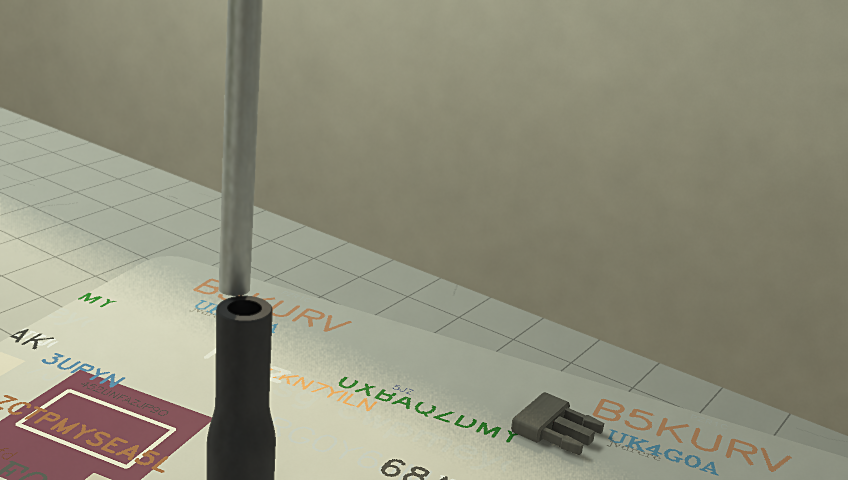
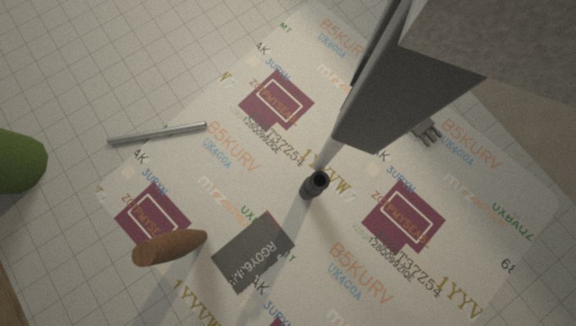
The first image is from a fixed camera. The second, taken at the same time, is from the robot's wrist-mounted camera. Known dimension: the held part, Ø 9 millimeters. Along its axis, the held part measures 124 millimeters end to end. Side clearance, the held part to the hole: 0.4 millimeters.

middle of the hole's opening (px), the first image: (244, 307)
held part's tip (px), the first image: (234, 289)
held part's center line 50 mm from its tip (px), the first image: (240, 123)
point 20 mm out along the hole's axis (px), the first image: (246, 243)
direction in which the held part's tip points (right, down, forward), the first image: [-0.10, 0.92, 0.37]
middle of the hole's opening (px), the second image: (319, 180)
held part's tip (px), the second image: (318, 166)
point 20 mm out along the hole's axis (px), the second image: (323, 176)
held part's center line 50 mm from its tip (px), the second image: (331, 147)
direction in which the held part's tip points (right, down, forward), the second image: [-0.03, 0.23, 0.97]
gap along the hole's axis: 0.3 mm
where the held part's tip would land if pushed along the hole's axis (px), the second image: (318, 166)
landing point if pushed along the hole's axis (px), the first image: (234, 290)
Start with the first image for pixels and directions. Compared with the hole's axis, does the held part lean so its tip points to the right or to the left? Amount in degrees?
left, 1 degree
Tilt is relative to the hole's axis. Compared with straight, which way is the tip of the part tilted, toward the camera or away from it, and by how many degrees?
Toward the camera, 2°
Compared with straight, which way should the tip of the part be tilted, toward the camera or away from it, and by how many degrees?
Away from the camera, 2°
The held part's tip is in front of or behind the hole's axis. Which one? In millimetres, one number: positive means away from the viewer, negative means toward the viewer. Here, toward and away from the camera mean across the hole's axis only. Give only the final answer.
10.7
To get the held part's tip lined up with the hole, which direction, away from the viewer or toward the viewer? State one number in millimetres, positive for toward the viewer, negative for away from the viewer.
10.7
